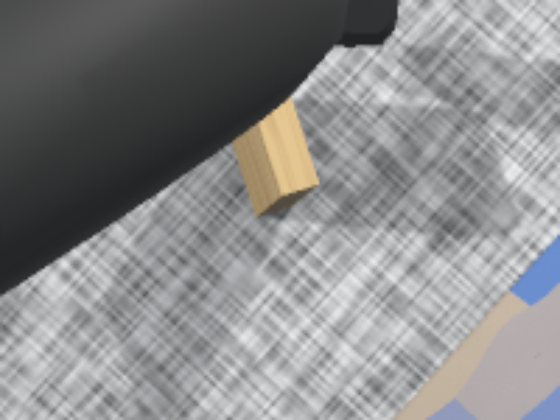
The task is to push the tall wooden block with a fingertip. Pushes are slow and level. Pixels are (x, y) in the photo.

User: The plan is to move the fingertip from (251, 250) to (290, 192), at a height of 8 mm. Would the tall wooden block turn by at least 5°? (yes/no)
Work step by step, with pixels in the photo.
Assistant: In the photo, it goes mostly up.
The center of mass is at (267, 143). Projected to the push's height, it's at (258, 154).
The push's line passes right of the center of mass.
Pushing up, right of the center of mass, turns it counterclockwise.
Answer: yes
